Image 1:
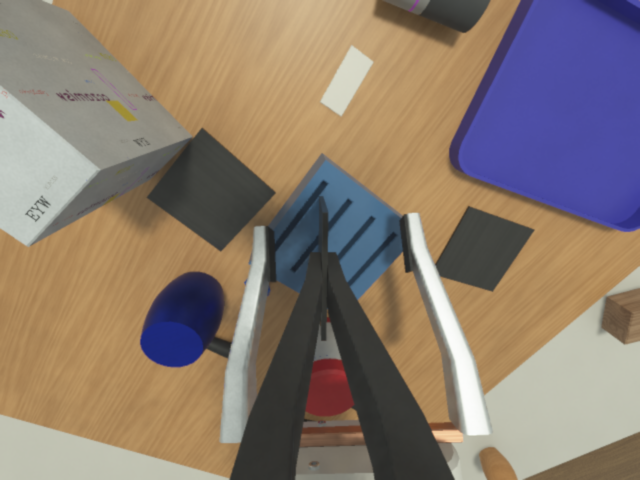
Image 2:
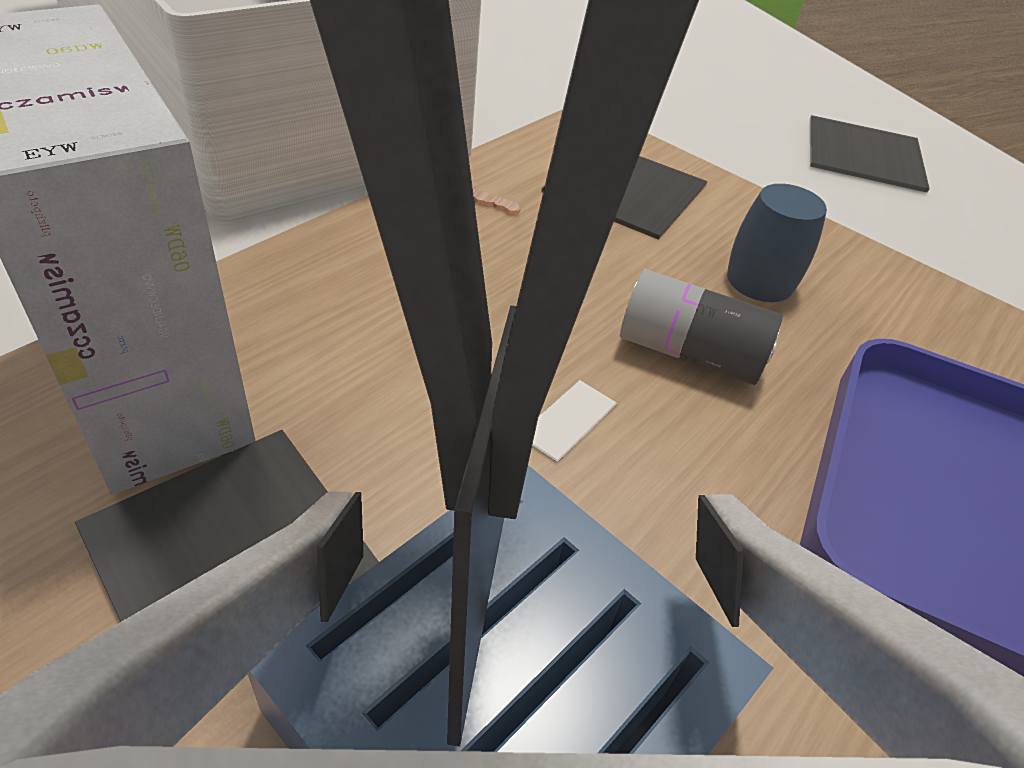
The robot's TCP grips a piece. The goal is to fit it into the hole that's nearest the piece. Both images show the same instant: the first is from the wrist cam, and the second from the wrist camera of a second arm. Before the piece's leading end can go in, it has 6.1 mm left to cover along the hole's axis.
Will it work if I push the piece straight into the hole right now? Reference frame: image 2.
No. Swing the piece's back end 3 degrees to the right and 10 degrees nearer to the camera, pivoting on its leading end. Turn it 36 degrees clockwise, as seen from its back end. Shift the piece 1 mm further from the camera. Then slide it straight in.
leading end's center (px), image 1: (320, 243)
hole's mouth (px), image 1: (320, 237)
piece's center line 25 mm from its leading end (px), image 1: (321, 256)
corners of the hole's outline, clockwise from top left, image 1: (348, 198), (352, 202), (295, 272), (290, 269)
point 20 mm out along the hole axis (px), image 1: (323, 252)
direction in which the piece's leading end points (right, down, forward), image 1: [-0.03, -0.26, 0.97]
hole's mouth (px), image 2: (480, 623)
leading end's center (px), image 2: (479, 614)
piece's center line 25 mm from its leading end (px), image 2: (485, 531)
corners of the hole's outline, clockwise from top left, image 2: (366, 712), (564, 540), (575, 550), (378, 726)
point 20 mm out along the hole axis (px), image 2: (487, 576)
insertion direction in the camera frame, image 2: [-0.10, 0.70, 0.71]
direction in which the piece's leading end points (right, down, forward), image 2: [-0.07, 0.82, 0.57]
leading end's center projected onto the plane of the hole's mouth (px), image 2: (478, 628)
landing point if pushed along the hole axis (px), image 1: (319, 239)
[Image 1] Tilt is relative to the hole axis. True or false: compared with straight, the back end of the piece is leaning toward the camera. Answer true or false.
true
